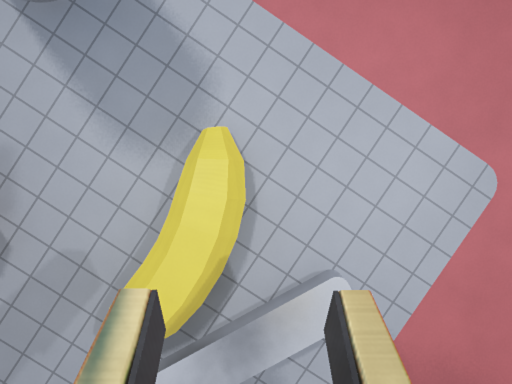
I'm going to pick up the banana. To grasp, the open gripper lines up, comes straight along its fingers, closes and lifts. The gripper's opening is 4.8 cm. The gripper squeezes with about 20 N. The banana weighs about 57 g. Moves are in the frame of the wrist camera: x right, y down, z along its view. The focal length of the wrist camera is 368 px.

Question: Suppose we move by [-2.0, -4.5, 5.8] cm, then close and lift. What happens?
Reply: It's held firmly, and lifts cleanly.
